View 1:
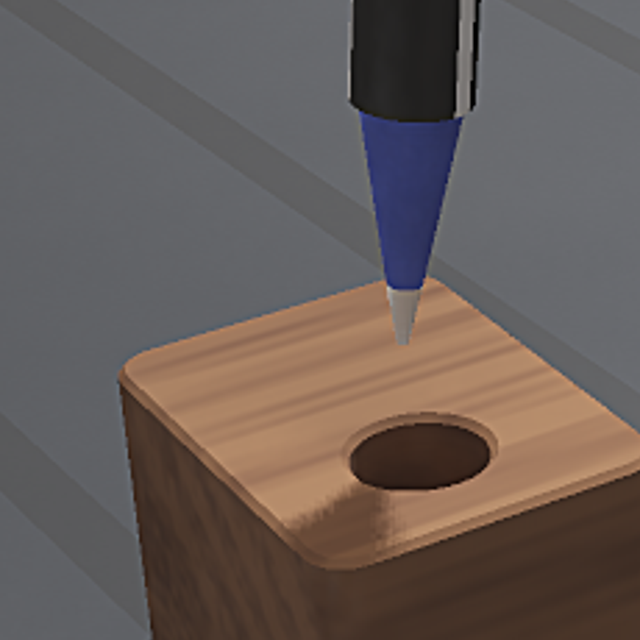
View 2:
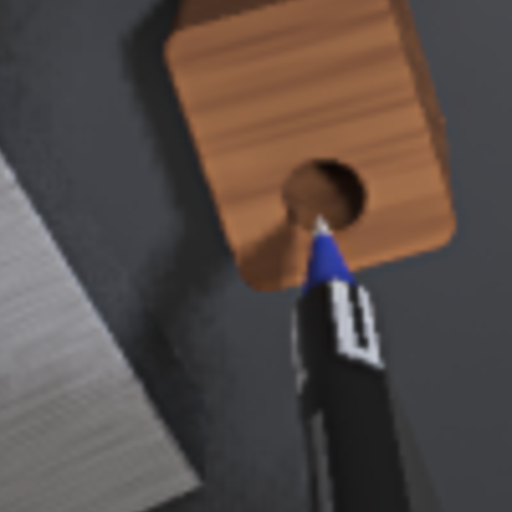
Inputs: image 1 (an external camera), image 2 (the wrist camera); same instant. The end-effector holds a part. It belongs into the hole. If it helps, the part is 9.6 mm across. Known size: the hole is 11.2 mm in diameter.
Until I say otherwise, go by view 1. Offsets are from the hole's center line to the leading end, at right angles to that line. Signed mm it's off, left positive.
0.7 mm
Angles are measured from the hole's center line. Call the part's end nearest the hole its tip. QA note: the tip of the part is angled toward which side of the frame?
Left
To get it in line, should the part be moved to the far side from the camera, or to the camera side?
To the camera side, 2.0 mm.
